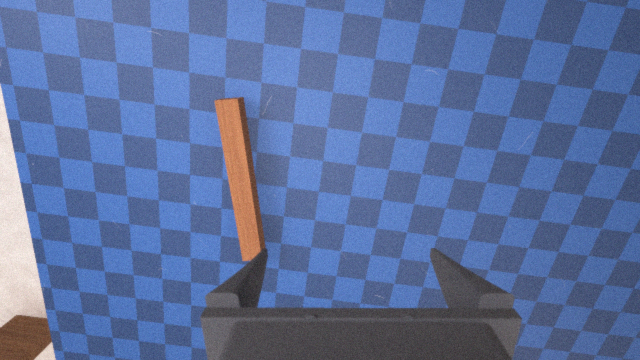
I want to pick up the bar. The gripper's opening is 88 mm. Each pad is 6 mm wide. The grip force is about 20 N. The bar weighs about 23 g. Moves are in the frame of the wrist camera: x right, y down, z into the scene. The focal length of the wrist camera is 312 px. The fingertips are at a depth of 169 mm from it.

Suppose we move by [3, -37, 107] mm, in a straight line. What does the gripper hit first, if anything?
The table
